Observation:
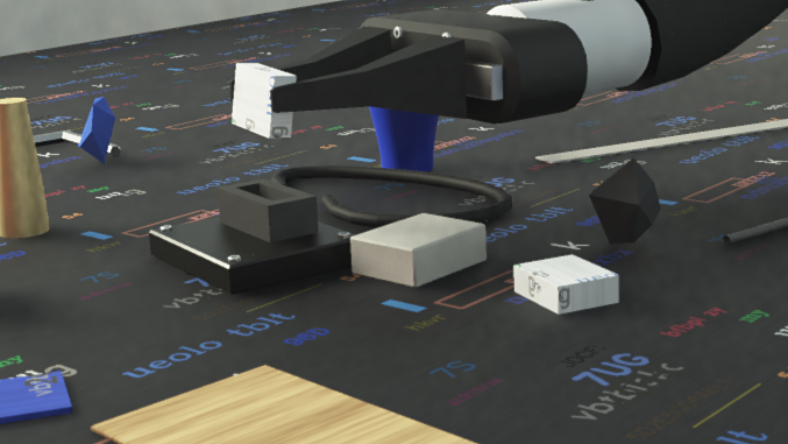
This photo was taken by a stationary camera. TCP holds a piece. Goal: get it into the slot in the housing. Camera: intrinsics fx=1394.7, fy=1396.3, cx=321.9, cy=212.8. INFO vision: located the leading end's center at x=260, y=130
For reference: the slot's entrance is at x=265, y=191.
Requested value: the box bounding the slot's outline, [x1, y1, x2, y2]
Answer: [235, 183, 297, 200]

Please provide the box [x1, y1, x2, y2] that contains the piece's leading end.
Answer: [231, 122, 290, 138]

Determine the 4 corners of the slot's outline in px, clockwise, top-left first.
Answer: x=235, y=187, x=259, y=183, x=297, y=196, x=273, y=200

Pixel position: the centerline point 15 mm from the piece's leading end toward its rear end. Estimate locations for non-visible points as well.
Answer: x=263, y=93

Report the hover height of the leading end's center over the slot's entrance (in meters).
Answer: 0.0250 m

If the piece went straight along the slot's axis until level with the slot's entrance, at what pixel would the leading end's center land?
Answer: x=264, y=191

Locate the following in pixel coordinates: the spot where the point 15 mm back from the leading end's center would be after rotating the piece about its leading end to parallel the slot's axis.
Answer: x=258, y=93

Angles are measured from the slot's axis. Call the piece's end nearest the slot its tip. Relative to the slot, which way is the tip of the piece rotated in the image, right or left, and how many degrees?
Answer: Left, 9 degrees

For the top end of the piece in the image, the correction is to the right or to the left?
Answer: left

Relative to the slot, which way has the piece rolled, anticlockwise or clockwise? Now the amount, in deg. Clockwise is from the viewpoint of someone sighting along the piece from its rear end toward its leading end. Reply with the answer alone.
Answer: Anticlockwise, 1°
